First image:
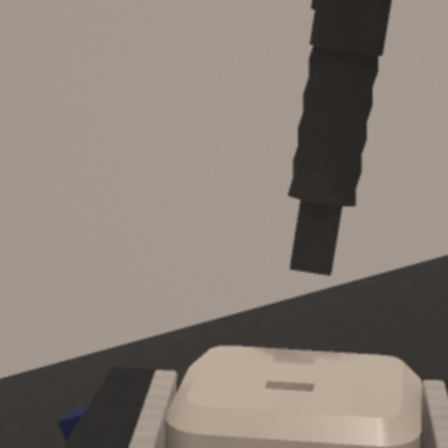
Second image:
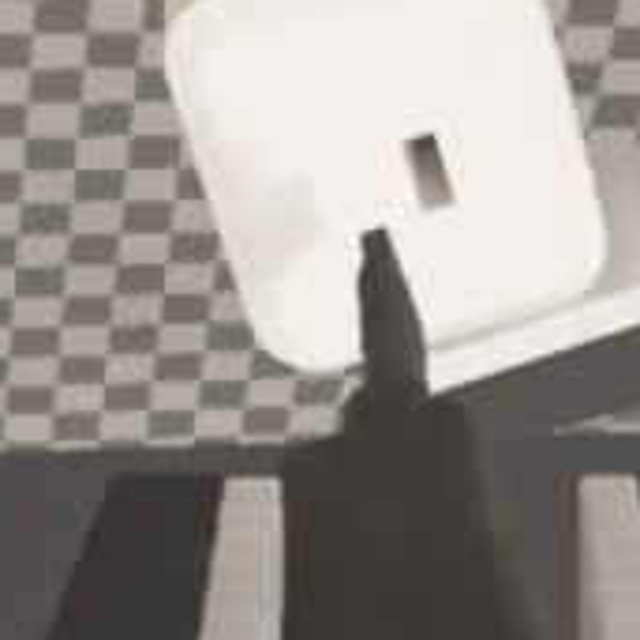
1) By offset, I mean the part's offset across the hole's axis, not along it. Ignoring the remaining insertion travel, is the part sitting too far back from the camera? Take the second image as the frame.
No.
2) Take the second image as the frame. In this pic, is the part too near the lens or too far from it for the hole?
Too near
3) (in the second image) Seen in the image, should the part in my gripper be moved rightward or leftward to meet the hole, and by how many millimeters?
Rightward, 3 mm
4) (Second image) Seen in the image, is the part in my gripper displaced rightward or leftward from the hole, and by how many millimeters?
Leftward, 3 mm
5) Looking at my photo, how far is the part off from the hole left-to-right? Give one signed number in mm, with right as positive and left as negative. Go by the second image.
-3 mm
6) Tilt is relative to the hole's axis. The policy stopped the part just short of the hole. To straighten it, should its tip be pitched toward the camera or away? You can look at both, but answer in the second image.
Its tip should be pitched toward the camera.
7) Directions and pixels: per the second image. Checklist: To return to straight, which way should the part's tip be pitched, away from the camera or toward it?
The tip should be pitched 7° toward the camera.
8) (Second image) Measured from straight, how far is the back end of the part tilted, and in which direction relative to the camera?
7°, toward the camera
